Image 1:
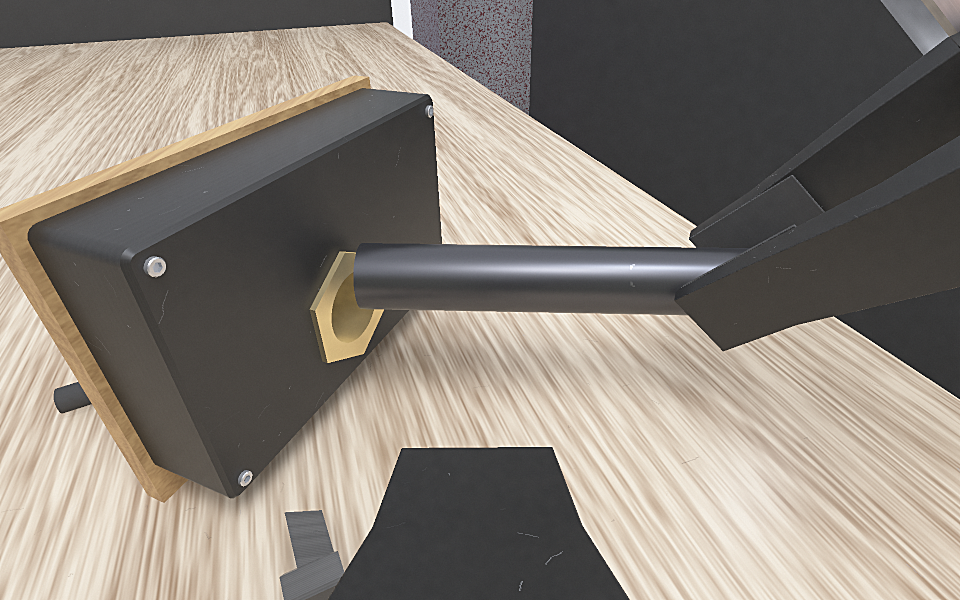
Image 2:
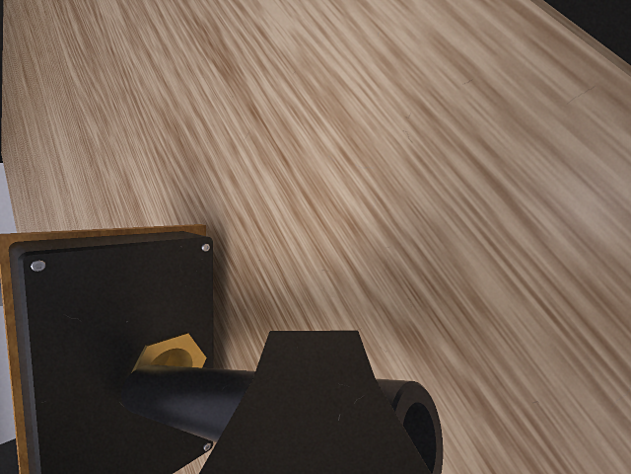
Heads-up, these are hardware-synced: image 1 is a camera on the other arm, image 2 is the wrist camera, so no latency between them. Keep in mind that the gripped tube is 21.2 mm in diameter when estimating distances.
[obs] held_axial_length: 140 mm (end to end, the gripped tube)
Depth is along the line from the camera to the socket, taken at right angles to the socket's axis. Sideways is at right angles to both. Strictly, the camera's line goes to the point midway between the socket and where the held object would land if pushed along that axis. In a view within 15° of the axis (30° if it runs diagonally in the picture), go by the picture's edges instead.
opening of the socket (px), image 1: [355, 306]
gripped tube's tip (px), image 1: [362, 276]
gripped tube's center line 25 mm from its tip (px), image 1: [440, 277]
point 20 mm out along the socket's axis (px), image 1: [406, 320]
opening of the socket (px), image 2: [169, 372]
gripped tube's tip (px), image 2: [146, 388]
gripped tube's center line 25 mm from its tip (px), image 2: [168, 392]
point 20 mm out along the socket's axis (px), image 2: [188, 389]
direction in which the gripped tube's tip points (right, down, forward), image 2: [-0.72, 0.24, 0.65]
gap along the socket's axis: 5.5 mm
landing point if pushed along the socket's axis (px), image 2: [141, 383]
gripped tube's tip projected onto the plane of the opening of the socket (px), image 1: [348, 272]
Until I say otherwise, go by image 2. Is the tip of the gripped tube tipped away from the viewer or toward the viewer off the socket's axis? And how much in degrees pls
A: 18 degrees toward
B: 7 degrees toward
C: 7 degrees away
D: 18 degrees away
D
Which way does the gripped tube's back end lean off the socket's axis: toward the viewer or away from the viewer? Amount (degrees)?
18 degrees toward
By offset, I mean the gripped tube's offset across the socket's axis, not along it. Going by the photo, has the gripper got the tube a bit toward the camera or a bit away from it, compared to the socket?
A bit toward the camera, 7.2 mm.
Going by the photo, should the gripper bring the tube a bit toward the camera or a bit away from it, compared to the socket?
A bit away from the camera, 7.2 mm.
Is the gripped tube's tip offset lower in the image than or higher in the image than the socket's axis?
lower
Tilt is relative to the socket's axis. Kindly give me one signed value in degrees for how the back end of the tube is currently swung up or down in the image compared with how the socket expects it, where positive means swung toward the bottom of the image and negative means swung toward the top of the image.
-11°
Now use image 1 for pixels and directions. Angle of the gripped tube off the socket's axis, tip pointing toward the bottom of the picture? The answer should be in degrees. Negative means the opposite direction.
13
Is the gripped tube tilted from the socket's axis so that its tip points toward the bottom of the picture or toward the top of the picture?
down
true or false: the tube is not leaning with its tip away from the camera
true
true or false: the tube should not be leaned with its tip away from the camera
false
